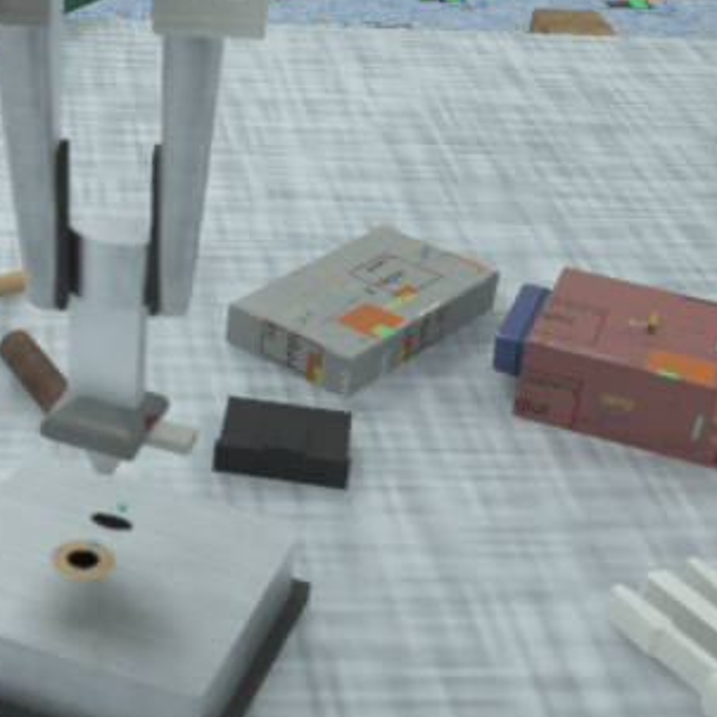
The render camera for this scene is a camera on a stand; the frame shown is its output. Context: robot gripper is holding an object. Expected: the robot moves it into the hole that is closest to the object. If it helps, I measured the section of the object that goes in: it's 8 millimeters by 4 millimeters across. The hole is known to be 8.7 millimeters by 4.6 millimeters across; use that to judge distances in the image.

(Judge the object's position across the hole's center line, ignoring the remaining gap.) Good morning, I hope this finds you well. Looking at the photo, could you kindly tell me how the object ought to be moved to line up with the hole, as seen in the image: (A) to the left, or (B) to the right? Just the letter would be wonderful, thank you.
B
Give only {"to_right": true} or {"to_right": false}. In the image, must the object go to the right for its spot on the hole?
{"to_right": true}
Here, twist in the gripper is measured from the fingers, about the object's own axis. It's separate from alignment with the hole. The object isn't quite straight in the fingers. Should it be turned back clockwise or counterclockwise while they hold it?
It should be turned back counterclockwise, 16.3 degrees.
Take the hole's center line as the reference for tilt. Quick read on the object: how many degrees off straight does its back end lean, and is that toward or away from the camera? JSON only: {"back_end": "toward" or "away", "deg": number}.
{"back_end": "toward", "deg": 3.1}
